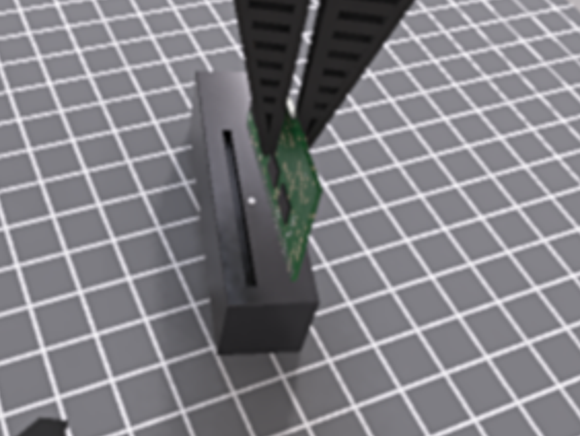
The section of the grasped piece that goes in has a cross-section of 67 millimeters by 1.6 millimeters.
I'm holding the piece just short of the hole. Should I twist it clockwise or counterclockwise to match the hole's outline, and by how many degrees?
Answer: Clockwise, 2.6 degrees.

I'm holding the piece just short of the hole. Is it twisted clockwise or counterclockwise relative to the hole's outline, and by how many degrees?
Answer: Counterclockwise, 2.6 degrees.

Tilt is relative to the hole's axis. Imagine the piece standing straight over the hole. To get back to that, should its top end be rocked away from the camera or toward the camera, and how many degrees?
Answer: Toward the camera, 5.1 degrees.

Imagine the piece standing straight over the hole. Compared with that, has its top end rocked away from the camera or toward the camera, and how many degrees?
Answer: Away from the camera, 5.1 degrees.

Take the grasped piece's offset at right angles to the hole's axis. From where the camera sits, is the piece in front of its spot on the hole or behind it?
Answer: in front

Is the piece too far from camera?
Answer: No

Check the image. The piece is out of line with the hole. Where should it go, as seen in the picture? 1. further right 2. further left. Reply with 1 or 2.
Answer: 2

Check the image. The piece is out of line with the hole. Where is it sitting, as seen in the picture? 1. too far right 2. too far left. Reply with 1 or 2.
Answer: 1

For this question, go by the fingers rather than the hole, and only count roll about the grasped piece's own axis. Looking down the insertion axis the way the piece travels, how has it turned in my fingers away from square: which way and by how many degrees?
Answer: Counterclockwise, 13.3 degrees

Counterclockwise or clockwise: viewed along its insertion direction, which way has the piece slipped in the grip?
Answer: It has slipped counterclockwise in the grip.
